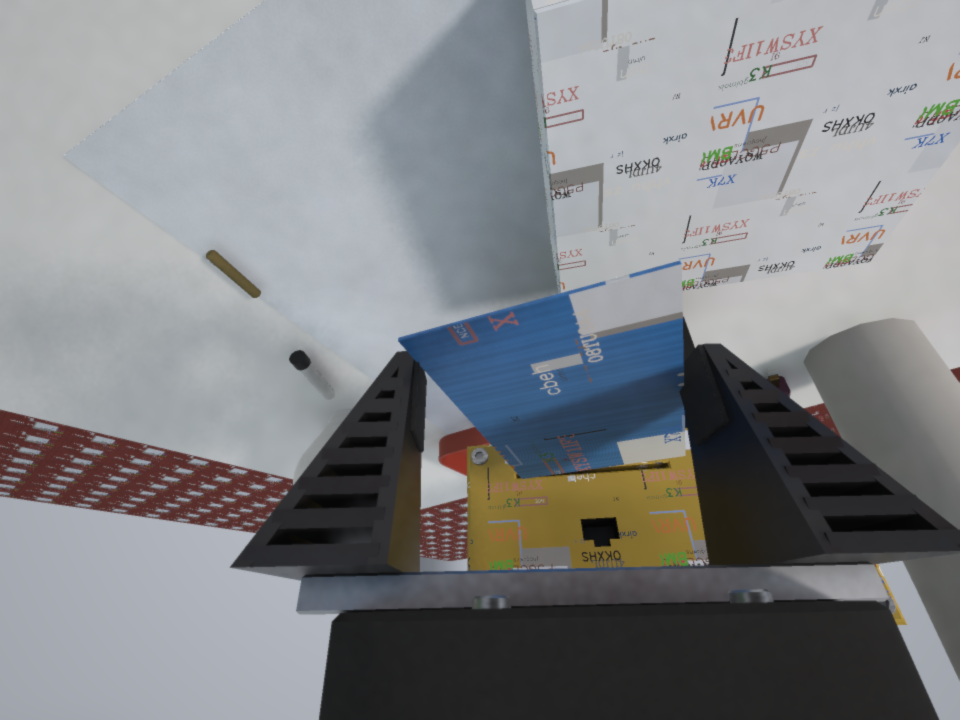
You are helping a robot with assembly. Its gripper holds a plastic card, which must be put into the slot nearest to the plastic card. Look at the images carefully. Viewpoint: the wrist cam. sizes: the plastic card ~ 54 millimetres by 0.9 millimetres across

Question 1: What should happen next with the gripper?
Swing the plastic card's back end 12° to the right, pivoting on its tip. Move the plastic card 2.7 mm to the left and 2.6 mm further from the camera. Then guide it straight in.
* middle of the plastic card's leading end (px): [598, 467]
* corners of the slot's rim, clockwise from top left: [516, 473], [666, 462], [667, 467], [517, 477]
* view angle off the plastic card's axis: 21°
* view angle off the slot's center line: 18°
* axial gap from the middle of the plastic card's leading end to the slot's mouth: 12.9 mm
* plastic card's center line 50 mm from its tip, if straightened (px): [610, 398]
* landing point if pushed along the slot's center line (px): [596, 478]
